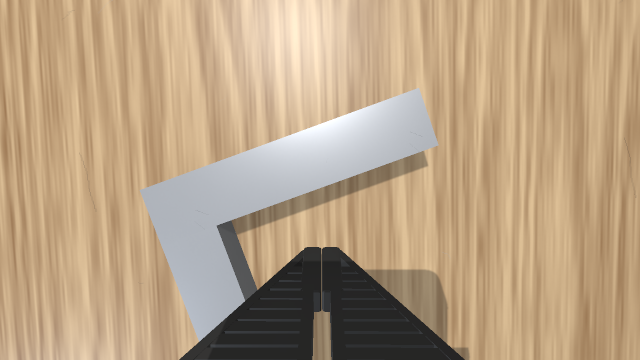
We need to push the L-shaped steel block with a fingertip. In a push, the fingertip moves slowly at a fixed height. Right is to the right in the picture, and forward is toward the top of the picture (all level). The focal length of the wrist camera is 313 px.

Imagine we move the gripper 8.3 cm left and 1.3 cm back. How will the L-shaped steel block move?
It slides, and turns clockwise by about 35° (seen from above).
